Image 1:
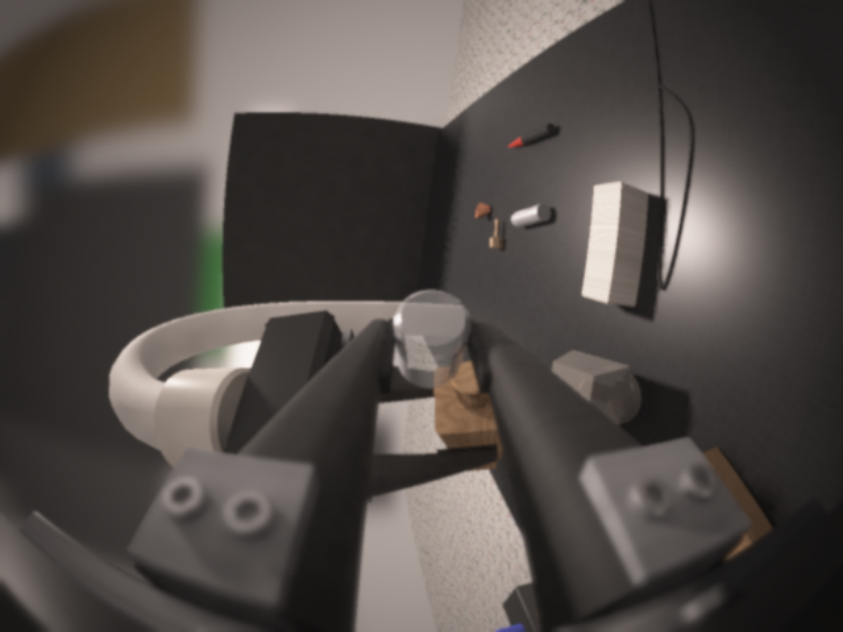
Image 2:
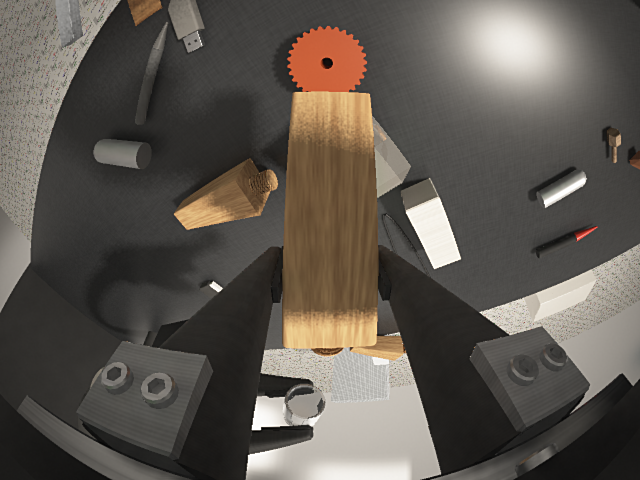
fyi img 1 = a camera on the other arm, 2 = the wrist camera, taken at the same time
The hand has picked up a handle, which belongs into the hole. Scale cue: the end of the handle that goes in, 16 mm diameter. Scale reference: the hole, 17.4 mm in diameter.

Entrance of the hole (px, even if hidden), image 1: [429, 359]
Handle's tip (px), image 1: [470, 376]
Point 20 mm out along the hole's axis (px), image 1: [427, 383]
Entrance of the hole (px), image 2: [305, 400]
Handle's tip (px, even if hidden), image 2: [327, 344]
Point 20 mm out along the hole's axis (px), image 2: [311, 386]
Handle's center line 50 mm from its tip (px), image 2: [328, 239]
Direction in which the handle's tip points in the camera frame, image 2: [0.00, 0.92, 0.39]
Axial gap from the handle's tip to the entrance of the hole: 27 mm
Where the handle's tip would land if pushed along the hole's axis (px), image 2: [317, 370]
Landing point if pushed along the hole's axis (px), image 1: [482, 343]
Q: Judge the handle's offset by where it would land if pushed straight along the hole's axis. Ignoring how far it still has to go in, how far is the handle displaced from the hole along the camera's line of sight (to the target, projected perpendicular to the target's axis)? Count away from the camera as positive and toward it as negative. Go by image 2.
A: +19 mm
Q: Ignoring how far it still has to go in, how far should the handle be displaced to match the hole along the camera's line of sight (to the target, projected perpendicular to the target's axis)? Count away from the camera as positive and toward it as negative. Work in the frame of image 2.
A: -19 mm
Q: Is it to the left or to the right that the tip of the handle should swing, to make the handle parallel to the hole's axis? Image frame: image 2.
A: Left
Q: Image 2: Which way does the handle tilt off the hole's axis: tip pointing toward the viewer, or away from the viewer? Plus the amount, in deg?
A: Toward, 8 deg
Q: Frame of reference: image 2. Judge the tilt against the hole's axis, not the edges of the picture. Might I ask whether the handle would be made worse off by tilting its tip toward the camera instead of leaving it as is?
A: Yes
